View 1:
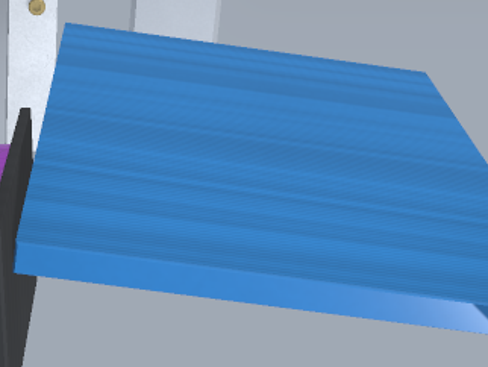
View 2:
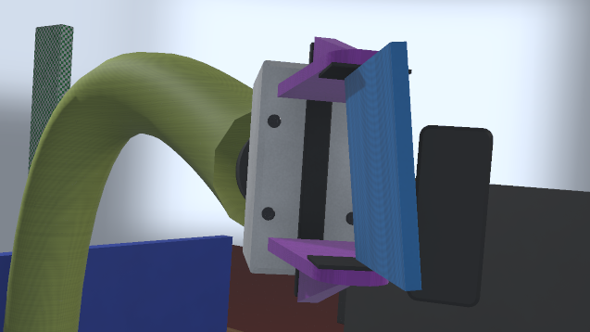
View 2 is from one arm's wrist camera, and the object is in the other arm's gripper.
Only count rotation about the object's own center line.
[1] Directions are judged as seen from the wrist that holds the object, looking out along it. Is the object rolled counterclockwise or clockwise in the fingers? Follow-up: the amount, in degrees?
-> 7° clockwise
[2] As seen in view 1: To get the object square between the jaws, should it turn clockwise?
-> no
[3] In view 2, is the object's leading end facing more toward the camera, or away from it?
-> toward
